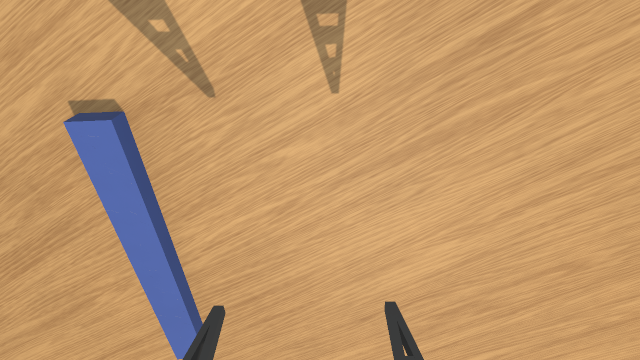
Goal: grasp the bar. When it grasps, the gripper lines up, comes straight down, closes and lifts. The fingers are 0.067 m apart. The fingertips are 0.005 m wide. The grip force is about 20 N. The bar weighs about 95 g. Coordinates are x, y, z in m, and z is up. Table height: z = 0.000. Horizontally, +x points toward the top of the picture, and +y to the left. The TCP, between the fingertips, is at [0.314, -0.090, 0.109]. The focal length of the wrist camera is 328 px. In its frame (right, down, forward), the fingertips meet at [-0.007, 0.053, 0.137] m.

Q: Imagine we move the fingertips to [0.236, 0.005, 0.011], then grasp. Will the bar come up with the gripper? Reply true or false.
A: false

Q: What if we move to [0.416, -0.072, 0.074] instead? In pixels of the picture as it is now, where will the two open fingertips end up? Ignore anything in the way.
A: [152, 34] and [345, 27]

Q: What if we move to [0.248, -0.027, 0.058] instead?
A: [162, 307] and [263, 305]

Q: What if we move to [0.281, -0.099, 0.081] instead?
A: [261, 303] and [385, 301]

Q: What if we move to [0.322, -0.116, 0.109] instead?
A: [284, 297] and [449, 293]

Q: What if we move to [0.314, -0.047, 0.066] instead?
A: [162, 240] and [288, 237]

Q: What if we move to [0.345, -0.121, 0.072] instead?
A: [298, 198] and [443, 194]
